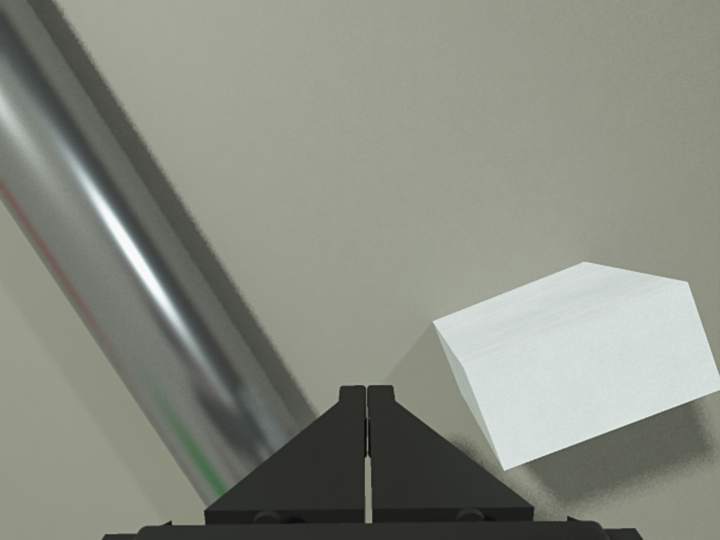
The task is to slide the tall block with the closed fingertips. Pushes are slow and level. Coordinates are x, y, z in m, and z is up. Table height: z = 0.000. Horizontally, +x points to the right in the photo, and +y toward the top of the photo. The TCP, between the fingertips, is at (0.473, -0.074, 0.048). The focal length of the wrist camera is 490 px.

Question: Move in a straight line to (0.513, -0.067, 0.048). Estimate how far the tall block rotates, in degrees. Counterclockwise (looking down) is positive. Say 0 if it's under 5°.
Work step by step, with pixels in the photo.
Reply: The push goes from (366, 403) to (502, 378).
In the photo, it goes mostly right.
The center of mass is at (551, 348). Projected to the push's height, it's at (574, 364).
The push's line passes through the center of mass.
Pushing right, through the center of mass, slides it with almost no turn.
Answer: 0

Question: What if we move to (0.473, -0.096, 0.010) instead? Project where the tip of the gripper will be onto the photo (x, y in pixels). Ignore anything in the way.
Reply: (366, 421)

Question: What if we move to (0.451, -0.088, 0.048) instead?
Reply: (294, 446)

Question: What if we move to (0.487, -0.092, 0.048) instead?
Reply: (411, 458)

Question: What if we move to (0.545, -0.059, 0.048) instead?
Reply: (611, 353)

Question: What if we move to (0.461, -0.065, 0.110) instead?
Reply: (298, 486)

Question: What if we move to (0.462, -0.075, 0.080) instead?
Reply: (318, 458)
